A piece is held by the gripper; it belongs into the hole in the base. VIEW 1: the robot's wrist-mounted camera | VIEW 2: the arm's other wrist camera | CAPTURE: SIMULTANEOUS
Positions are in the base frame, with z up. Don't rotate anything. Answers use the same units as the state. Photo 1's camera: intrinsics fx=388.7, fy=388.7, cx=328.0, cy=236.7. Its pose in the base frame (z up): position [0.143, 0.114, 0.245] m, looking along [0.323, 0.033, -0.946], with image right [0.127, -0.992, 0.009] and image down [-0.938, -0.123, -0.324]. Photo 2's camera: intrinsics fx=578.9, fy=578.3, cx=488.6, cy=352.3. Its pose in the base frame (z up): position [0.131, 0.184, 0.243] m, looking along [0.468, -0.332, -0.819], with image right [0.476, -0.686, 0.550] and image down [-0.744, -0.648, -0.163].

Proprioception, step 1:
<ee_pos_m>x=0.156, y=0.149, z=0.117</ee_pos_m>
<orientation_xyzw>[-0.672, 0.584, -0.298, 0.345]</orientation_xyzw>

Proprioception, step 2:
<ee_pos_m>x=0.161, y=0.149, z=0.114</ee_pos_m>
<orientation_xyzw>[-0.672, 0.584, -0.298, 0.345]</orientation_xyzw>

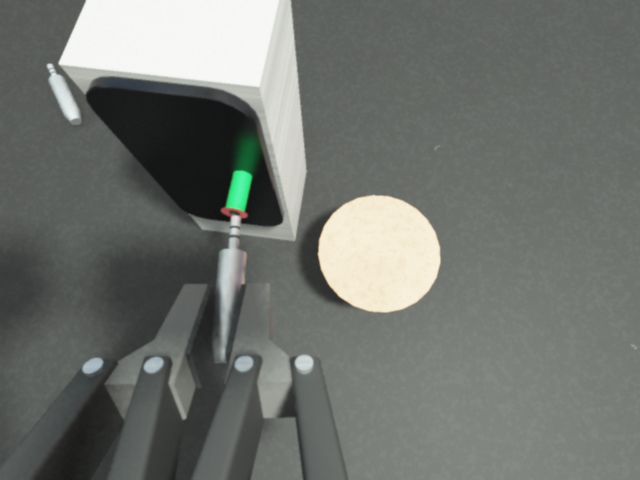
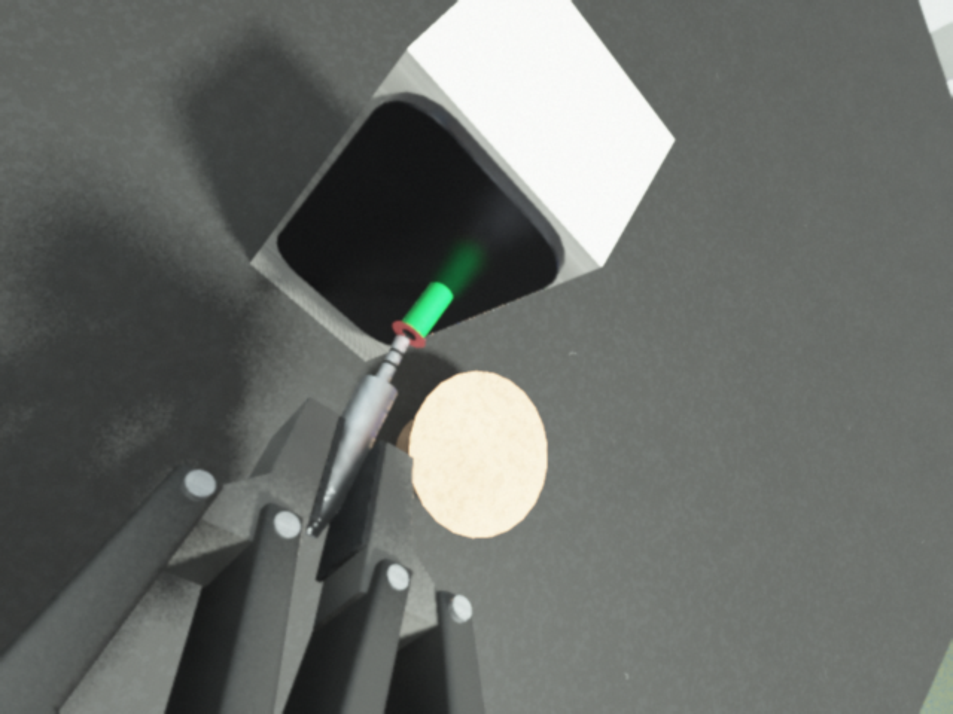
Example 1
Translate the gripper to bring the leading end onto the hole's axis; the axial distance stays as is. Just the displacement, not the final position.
x=0.000, y=0.000, z=0.003
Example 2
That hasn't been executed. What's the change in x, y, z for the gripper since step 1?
x=0.005, y=0.000, z=-0.003
